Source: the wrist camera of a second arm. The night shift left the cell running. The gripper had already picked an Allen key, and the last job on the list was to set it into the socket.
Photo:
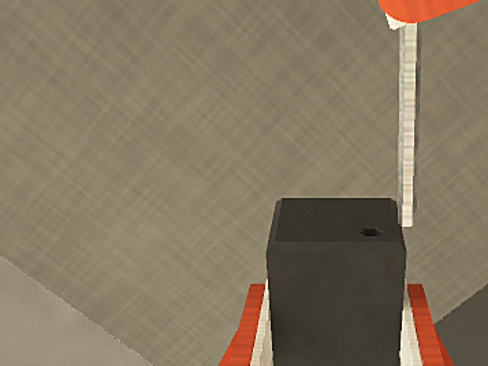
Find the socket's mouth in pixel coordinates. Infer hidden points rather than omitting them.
(370, 231)
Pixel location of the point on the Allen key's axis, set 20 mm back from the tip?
(409, 116)
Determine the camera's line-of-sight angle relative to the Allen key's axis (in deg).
65
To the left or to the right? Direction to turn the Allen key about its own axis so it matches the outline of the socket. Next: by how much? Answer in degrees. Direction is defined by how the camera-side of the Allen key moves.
Unclear from this view: somewhere between 26° left and 9° right. I'd look again from closer, or from another side.
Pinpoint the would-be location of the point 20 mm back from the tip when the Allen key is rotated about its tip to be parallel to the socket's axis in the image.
(414, 116)
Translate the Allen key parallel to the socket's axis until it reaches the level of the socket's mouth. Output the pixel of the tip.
(406, 236)
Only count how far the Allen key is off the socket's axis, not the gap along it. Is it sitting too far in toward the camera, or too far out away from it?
Too far in toward the camera
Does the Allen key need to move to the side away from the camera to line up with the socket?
Yes
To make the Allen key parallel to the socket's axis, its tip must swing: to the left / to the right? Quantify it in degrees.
2° left
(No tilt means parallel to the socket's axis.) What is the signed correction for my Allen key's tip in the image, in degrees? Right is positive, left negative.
-2°
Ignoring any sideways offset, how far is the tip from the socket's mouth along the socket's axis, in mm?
2.5 mm
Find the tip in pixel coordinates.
(407, 223)
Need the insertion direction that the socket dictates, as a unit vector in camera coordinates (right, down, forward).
[0.00, 0.85, 0.53]
